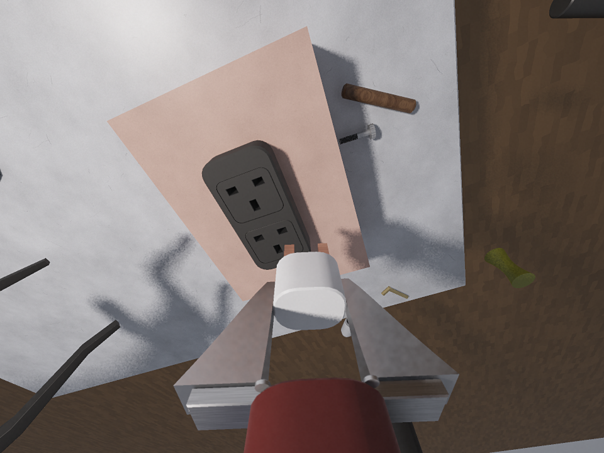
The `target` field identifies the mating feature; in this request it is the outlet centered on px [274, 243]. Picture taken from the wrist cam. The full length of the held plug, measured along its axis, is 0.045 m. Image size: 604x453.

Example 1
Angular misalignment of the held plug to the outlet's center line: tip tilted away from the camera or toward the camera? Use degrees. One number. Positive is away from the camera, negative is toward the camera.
0
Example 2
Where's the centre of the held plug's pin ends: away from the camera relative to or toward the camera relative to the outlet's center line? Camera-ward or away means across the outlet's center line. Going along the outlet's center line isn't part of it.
Toward
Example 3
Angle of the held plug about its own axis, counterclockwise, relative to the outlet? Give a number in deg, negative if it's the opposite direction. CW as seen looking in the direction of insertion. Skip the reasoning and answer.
-18
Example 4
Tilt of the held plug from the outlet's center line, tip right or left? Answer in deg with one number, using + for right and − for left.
0
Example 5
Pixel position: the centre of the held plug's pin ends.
(306, 256)
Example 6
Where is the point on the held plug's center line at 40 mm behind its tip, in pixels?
(309, 303)
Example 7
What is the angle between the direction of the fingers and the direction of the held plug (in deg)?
7°
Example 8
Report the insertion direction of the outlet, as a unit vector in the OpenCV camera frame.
[-0.02, -0.55, 0.84]
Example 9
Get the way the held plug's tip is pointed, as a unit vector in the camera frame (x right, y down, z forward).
[-0.02, -0.55, 0.84]
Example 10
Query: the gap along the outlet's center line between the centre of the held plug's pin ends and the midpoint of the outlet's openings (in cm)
4.12 cm
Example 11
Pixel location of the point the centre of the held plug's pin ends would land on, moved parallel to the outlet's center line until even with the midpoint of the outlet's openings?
(304, 225)
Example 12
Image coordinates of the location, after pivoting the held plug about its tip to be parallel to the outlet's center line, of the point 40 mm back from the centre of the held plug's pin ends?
(309, 303)
